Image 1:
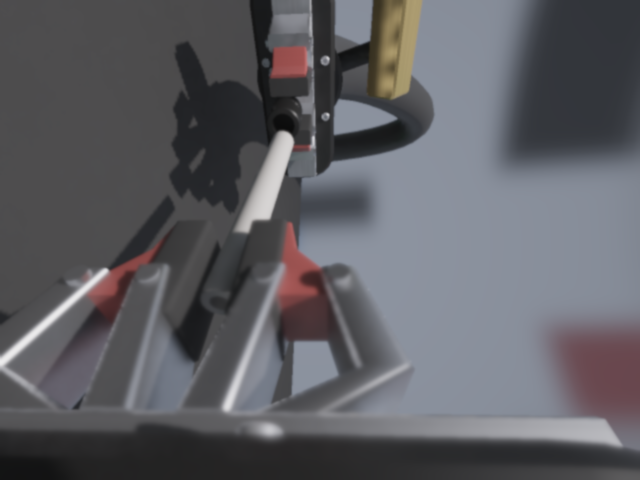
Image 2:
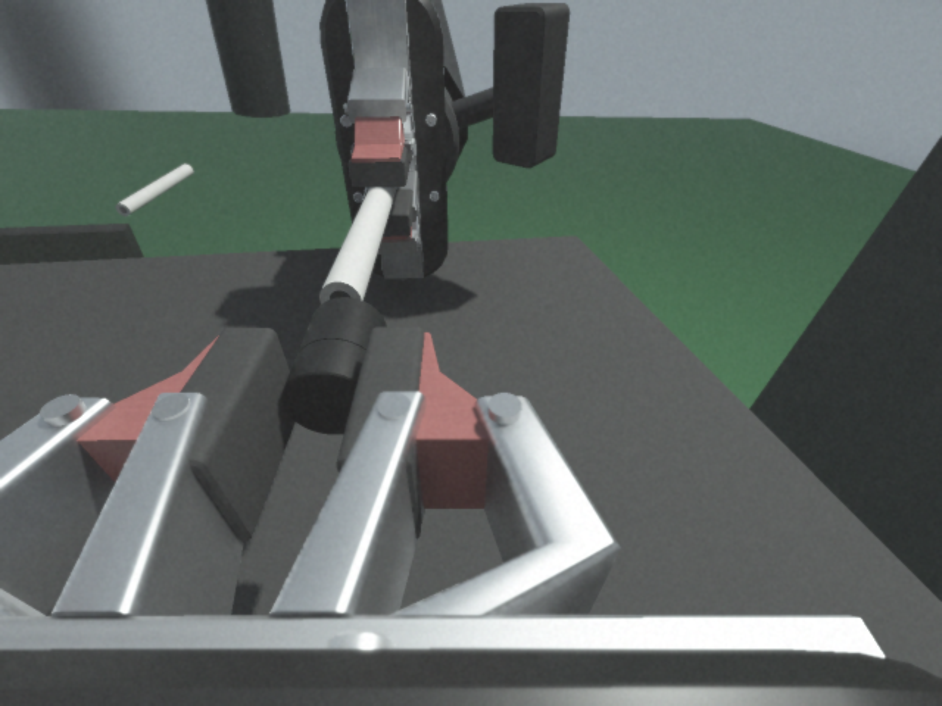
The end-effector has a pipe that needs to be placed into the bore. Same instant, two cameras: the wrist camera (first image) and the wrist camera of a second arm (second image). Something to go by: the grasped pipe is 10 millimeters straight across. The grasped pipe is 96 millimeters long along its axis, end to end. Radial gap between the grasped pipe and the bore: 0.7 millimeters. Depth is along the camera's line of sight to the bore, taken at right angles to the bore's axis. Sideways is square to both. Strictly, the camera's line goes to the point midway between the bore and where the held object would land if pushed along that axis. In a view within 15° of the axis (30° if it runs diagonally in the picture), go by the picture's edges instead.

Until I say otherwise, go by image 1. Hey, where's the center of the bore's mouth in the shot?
[283, 125]

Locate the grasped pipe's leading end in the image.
[282, 141]

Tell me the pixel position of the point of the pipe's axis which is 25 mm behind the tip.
[273, 165]

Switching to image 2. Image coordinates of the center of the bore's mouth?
[350, 327]

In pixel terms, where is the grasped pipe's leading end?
[340, 300]

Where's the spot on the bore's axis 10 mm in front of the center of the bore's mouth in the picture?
[357, 303]

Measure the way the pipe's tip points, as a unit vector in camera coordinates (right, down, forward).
[0.03, 0.61, -0.79]

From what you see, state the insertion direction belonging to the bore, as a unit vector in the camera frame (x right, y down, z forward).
[0.03, 0.65, -0.76]

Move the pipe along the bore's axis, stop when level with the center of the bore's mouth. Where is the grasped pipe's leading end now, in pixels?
[332, 326]

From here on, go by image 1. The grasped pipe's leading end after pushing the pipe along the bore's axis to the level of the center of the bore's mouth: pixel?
[285, 133]

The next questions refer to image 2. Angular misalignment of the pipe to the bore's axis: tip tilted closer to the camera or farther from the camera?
Closer

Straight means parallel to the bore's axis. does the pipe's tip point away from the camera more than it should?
no

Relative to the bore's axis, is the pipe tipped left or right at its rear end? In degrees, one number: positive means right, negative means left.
+1

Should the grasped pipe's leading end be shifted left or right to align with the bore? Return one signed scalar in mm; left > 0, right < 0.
-4

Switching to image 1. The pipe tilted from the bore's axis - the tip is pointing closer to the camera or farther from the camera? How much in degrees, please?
1° closer

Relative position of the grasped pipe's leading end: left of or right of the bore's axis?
Right
